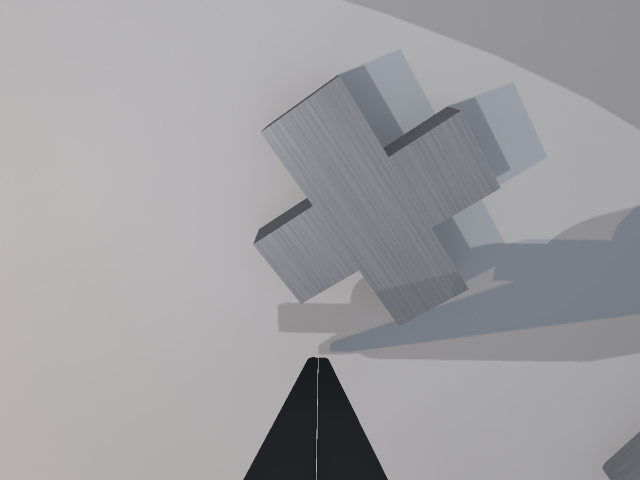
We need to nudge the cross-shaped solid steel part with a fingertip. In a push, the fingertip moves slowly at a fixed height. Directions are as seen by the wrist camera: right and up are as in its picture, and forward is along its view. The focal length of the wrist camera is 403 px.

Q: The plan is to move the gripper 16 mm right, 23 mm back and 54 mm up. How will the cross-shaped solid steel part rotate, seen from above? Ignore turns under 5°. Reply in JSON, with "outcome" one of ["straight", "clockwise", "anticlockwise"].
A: {"outcome": "straight"}
